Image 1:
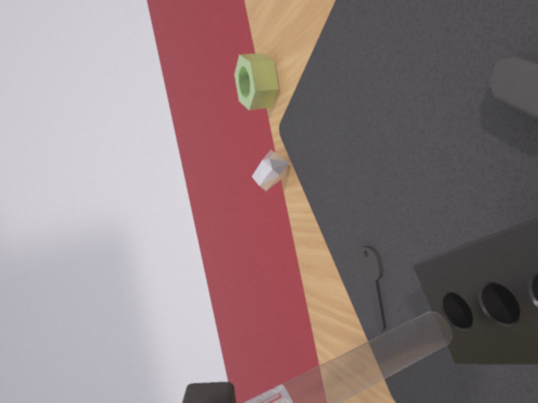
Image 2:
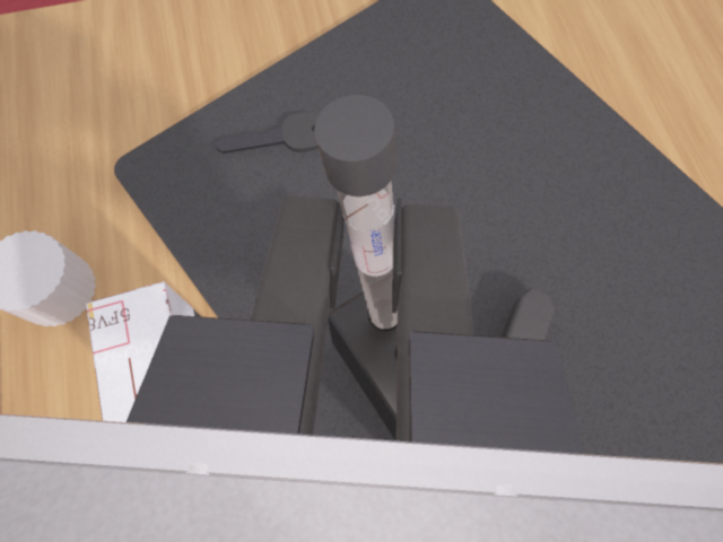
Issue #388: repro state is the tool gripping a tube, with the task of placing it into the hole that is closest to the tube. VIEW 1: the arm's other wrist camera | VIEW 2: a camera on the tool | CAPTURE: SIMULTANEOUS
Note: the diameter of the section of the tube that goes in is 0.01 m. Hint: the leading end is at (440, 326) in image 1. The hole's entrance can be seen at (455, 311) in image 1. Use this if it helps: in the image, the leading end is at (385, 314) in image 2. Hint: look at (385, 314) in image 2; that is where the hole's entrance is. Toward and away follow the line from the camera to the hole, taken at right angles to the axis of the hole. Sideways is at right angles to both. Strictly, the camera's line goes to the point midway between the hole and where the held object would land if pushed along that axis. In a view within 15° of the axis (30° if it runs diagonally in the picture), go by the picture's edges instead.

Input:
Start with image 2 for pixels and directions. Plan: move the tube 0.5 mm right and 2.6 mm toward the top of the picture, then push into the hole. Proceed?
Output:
No. Tilt the tube's back end 5.9° right, pivoting on its leading end. Then make that move, and push it straight in.
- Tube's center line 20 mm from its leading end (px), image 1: (384, 355)
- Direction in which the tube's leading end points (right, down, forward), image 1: [0.90, -0.29, 0.32]
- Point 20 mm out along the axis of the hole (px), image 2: (388, 297)
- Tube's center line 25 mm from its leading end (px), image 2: (381, 289)
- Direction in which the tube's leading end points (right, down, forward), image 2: [0.08, 0.37, 0.93]
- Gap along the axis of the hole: 9.3 mm
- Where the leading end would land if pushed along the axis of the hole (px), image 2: (383, 321)
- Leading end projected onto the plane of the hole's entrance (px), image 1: (463, 316)
